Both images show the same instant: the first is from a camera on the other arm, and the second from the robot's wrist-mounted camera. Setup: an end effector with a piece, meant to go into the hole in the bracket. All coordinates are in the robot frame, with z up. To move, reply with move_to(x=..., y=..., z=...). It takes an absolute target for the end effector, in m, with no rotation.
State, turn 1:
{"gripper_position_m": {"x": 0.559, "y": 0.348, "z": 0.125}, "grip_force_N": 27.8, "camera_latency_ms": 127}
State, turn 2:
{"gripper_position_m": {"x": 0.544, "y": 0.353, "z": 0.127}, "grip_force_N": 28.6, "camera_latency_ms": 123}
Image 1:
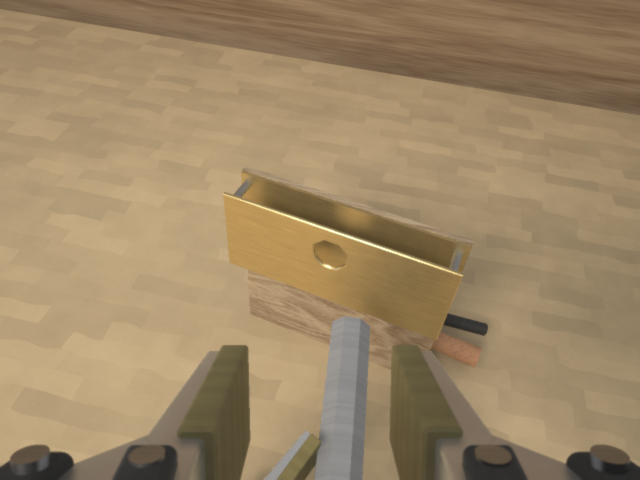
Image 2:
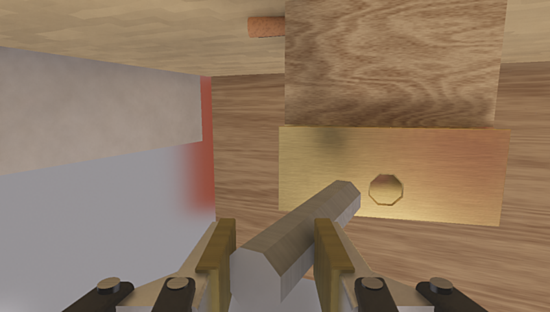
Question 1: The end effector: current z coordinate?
0.127
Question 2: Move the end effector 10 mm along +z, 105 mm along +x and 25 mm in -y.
move_to(x=0.649, y=0.328, z=0.137)
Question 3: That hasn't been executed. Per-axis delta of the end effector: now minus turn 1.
{"x": -0.015, "y": 0.005, "z": 0.002}
